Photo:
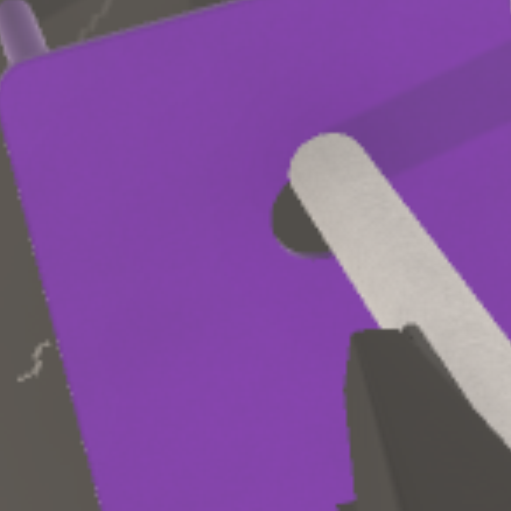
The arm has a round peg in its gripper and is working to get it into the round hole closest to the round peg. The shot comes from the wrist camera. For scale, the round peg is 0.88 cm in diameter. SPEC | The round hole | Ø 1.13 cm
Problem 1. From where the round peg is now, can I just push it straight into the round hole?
No. Shift the round peg 5 mm toward the bottom of the picture. Then slide it straight in.
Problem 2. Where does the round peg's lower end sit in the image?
(328,169)
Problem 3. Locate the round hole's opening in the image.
(319,214)
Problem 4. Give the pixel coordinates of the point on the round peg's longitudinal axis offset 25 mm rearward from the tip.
(388,257)
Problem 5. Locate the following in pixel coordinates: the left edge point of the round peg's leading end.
(289,169)
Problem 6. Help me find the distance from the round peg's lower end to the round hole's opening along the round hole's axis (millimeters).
0 mm
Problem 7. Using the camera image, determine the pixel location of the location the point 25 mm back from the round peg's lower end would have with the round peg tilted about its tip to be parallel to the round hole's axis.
(389,251)
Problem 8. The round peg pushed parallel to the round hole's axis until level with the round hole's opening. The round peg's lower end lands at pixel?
(327,169)
